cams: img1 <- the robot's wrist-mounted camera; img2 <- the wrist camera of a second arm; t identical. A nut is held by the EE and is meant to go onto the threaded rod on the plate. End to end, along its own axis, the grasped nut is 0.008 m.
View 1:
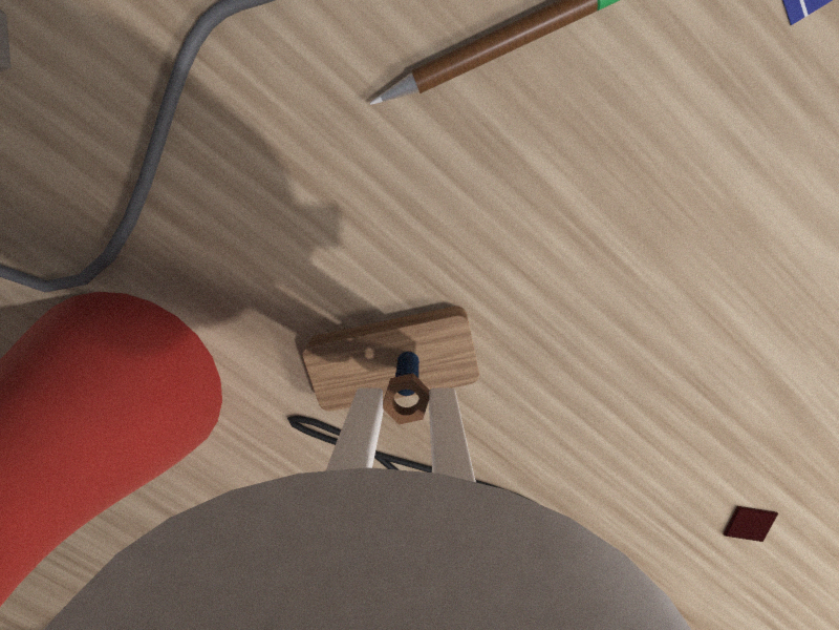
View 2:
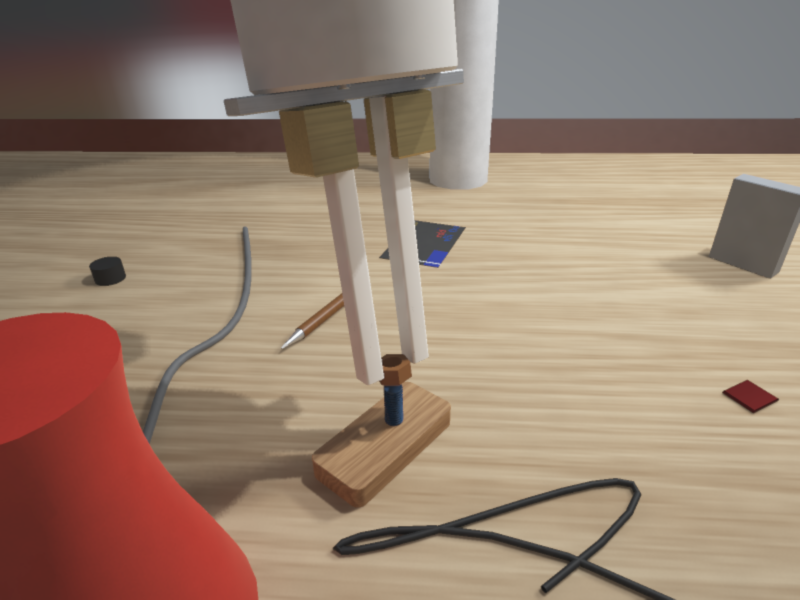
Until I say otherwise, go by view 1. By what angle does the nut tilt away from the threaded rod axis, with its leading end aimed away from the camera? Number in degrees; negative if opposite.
11
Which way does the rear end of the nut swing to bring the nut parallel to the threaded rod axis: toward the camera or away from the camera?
Away
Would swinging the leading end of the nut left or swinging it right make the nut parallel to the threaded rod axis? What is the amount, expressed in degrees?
0 degrees
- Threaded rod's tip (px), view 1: (406, 386)
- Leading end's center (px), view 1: (406, 394)
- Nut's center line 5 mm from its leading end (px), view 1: (406, 399)
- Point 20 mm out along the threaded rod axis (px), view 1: (403, 412)
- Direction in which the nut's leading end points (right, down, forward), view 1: [0.00, -0.17, 0.99]
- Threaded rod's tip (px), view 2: (392, 386)
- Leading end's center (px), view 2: (393, 376)
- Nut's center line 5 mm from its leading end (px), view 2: (392, 368)
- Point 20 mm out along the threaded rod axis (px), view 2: (391, 354)
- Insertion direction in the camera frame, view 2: [0.02, 0.84, 0.54]
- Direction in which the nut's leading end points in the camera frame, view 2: [0.11, 0.91, 0.39]
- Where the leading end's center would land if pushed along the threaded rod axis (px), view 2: (394, 386)
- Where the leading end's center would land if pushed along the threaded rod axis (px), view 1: (407, 387)
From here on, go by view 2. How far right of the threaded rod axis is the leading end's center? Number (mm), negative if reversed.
0.6
